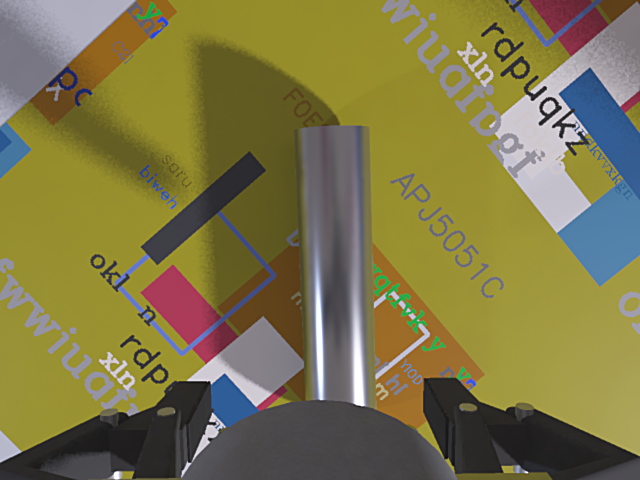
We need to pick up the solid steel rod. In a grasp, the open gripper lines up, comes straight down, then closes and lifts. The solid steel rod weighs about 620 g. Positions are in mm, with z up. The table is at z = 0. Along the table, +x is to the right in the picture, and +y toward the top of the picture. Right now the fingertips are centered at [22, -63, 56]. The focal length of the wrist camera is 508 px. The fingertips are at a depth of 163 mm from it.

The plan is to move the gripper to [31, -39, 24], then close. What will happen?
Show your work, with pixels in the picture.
Open fingertips: [250, 298] and [430, 296]
Their height above the table: 24 mm
Way in: clear.
The fingers overlap it by 5 mm from their tips.
They meet a corner or a slope.
That's too steep for friction to hold.
Answer: It slips out of the fingers as they lift.

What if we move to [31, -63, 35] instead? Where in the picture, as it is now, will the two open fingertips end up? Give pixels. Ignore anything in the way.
[245, 372] and [433, 369]

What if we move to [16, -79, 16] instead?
[215, 392] and [384, 389]

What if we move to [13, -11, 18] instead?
[202, 225] and [380, 223]
